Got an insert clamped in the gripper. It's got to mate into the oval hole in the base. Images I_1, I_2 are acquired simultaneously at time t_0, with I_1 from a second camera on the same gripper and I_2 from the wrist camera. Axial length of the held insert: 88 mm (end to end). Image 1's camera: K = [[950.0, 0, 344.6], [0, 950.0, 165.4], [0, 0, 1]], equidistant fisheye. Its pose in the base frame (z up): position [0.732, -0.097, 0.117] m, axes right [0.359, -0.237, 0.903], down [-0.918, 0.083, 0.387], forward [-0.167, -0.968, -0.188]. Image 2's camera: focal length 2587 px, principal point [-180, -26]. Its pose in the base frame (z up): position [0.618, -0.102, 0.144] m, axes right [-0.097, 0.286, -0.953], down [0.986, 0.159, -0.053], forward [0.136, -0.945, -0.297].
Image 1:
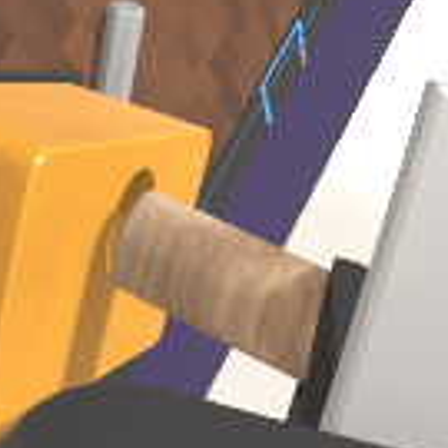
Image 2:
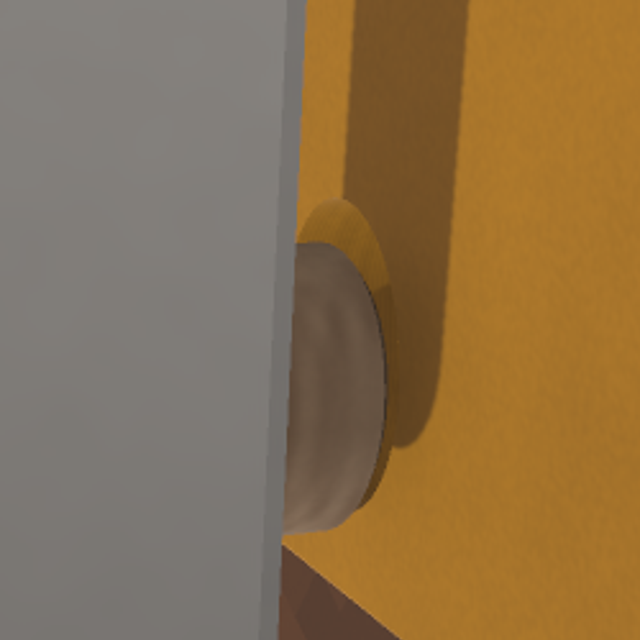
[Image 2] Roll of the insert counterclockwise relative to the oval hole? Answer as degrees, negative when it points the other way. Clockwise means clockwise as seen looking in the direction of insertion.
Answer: 0

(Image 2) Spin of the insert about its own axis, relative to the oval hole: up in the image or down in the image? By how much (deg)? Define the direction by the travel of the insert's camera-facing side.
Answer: 0 degrees
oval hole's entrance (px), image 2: [338, 354]
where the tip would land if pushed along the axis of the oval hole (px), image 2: [387, 380]
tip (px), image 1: [133, 237]

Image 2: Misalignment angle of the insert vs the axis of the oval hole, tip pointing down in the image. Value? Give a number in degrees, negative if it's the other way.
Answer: 0

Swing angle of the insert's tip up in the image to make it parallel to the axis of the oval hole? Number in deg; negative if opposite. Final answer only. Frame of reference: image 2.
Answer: 0
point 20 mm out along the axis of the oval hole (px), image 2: [103, 374]
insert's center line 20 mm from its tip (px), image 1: [213, 277]

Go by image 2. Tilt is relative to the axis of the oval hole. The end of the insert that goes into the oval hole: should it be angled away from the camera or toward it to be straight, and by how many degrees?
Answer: Toward the camera, 8°

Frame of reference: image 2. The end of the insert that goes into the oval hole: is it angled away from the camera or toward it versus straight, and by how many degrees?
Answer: Away from the camera, 8°

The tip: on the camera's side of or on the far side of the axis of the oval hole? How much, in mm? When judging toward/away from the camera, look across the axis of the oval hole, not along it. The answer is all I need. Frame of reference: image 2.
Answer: 7.4 mm to the camera's side

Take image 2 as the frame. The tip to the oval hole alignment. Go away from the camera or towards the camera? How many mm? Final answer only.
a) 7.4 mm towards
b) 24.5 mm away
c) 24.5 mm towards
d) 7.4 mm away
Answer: d
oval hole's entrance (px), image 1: [130, 223]
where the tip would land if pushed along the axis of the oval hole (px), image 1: [113, 230]
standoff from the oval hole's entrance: 4.7 mm
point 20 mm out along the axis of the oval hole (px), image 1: [214, 254]

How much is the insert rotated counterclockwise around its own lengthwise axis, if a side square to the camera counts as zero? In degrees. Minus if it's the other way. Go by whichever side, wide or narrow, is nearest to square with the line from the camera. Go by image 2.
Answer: -20
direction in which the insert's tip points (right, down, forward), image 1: [-0.87, -0.36, 0.32]
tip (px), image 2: [331, 385]
